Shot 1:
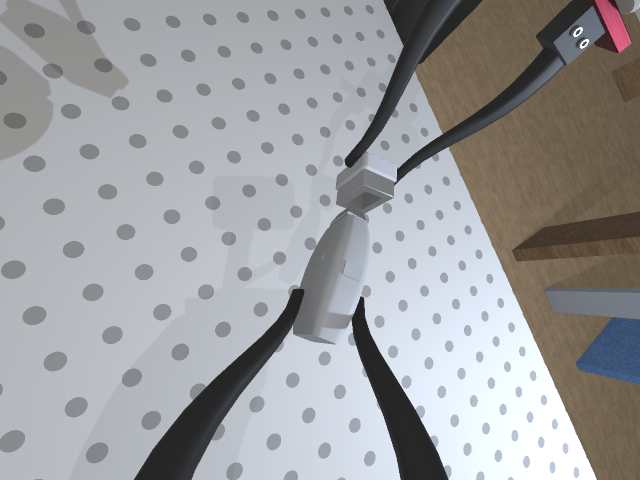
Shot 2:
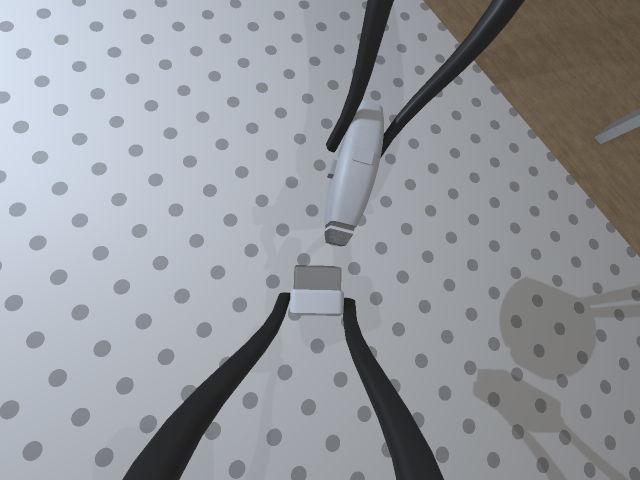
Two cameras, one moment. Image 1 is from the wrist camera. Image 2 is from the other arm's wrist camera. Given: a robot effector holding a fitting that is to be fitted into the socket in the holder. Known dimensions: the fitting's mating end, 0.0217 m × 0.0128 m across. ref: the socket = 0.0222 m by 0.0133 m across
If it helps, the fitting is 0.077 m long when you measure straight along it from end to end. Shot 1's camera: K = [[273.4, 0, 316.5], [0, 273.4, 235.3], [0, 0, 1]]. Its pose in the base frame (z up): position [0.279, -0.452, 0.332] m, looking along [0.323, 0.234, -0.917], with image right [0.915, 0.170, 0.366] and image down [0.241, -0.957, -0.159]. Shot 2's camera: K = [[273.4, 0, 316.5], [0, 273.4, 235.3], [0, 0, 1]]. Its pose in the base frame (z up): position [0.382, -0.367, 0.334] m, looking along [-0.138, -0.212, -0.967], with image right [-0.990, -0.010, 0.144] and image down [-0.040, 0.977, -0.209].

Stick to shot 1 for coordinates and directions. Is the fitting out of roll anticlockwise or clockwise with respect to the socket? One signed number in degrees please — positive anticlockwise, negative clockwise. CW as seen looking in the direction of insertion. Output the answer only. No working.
3
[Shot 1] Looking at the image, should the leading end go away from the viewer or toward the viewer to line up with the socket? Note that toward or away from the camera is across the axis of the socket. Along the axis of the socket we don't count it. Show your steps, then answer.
Shot 1: leading end at (350, 213), socket at (363, 201)
Shot 2: leading end at (335, 244), socket at (316, 266)
Let g be the gap along the axis, d the offset away from shot 1's camera, and s the offset to the right in shot 1
s ≈ -7.7 mm
In shot 1 it looks 7.7 mm out along the axis: 0.88 g + 0.48 d + 0.01 s = 7.7
In shot 2 it looks 10.3 mm across the axis (right is positive): -0.6 d - 0.8 s = 10.3
Solving: g = 12.6 mm, d = -6.9 mm
Answer: Away
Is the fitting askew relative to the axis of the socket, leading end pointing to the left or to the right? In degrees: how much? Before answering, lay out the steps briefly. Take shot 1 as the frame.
Leading end at (350, 213)
50 mm back along its center line: (328, 288)
If it were straight, that would be at (343, 293)
The difference has a component of 14.9 px to the left
At about 1.81 px/mm, that's 14.9 / 1.81 = 8.2 mm
Its tail end leans asin(8.2 / 50) = 9° that way, so its leading end points to the right
Answer: Right, 9 degrees
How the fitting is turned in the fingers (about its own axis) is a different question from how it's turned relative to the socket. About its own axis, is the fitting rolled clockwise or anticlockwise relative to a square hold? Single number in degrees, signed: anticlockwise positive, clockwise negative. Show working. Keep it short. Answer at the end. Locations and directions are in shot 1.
Across its leading end, its midline runs from (344, 209) to (356, 216)
Square in the fingers, that would run from (343, 211) to (357, 214)
So it's rolled about 29° clockwise
Answer: -29
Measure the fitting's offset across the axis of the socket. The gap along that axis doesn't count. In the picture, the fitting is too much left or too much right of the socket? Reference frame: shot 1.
Too much left
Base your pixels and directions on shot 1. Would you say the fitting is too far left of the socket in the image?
Yes
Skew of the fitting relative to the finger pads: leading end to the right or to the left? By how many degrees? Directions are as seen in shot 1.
Right, 10 degrees
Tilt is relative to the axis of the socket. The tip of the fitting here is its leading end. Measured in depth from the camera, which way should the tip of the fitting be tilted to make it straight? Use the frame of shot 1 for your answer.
Toward the camera
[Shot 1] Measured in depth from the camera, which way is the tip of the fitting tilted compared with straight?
Away from the camera
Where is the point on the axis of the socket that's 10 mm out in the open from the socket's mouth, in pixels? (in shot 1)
(362, 215)
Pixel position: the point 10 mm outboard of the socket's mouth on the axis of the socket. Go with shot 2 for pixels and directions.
(316, 248)
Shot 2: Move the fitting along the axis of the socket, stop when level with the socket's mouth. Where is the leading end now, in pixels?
(334, 266)
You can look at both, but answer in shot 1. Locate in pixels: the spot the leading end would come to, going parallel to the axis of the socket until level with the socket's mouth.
(351, 195)
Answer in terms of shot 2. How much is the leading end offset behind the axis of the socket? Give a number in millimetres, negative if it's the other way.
-0.6
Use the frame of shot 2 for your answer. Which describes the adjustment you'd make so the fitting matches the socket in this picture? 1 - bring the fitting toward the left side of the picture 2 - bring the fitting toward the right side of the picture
1
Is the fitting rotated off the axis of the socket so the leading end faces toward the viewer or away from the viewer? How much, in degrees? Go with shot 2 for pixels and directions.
Toward, 1 degree
